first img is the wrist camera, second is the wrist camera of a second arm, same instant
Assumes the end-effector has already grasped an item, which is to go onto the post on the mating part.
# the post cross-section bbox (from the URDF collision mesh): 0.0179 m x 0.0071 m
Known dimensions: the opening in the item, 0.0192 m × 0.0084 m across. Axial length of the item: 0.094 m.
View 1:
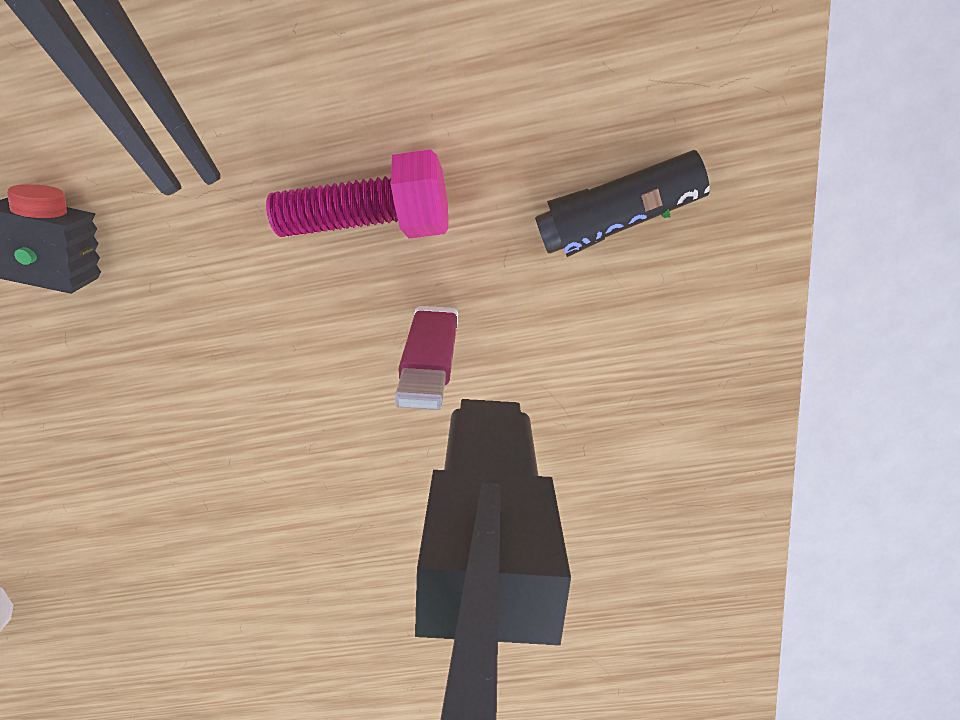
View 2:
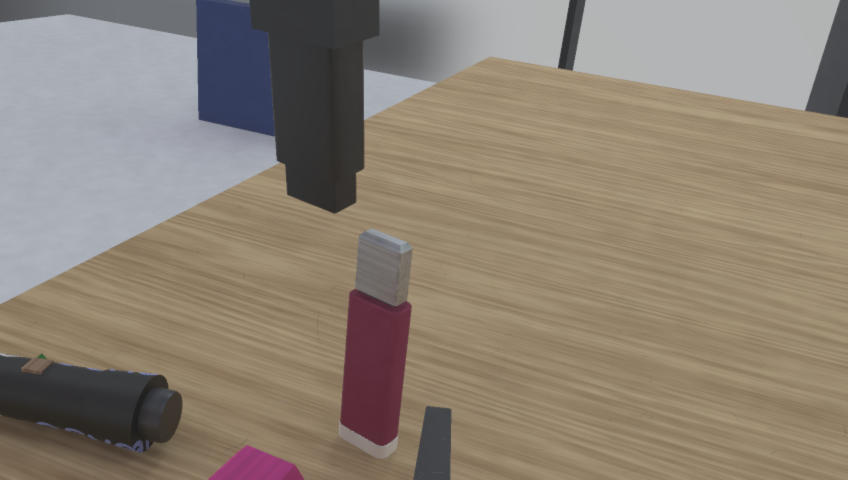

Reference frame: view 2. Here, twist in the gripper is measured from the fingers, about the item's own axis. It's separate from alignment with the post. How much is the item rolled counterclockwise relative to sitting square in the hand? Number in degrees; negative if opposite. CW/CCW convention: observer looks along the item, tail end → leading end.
0
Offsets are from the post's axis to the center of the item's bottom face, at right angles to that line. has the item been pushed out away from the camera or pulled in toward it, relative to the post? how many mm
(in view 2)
pushed out away from the camera, 17 mm
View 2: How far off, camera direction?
17 mm too far from the camera.
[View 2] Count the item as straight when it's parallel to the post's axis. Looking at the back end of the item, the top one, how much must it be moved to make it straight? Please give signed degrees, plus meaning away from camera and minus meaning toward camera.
+5°
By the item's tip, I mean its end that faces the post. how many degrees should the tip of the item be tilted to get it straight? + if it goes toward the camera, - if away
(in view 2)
+5°
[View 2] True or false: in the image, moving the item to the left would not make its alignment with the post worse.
False
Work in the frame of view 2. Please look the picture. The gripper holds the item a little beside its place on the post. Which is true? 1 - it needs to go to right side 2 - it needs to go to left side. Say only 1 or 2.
1
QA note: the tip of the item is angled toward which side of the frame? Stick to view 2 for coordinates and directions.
Right
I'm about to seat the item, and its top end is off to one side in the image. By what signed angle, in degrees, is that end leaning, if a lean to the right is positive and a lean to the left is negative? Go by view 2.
-4°
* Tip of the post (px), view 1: (417, 403)
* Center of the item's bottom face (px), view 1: (489, 413)
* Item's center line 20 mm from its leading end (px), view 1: (489, 440)
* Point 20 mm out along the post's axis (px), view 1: (411, 434)
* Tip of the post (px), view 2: (386, 236)
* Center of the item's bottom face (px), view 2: (321, 198)
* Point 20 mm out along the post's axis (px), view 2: (391, 177)
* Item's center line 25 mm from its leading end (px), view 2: (318, 128)
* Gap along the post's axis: 0.5 cm
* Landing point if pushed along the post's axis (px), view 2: (320, 211)
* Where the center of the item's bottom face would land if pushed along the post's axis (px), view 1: (489, 406)
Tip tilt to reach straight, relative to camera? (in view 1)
7° toward the camera.
